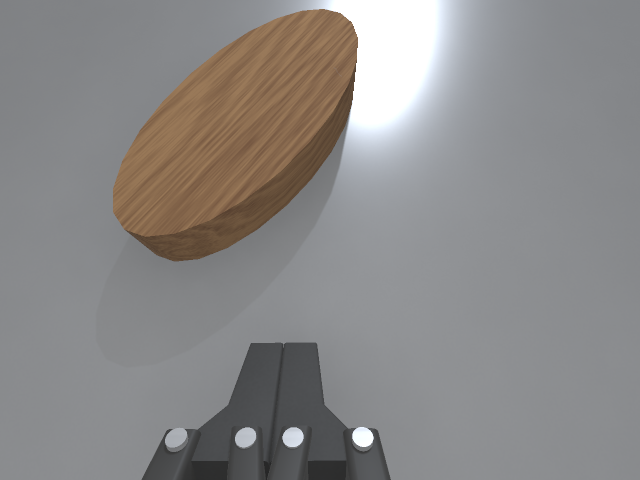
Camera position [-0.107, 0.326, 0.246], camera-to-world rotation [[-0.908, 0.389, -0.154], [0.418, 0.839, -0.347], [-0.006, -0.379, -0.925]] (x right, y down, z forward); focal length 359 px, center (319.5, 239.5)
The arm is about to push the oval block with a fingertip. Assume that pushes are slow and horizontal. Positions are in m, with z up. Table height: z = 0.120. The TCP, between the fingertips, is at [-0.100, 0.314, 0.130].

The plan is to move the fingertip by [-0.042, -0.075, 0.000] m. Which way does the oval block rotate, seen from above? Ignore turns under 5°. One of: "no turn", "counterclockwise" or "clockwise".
counterclockwise

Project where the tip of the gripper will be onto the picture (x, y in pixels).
[309, 132]

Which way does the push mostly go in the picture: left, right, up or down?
up

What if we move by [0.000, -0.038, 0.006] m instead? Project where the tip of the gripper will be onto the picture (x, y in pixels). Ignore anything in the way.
[238, 247]

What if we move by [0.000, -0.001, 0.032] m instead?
[269, 345]
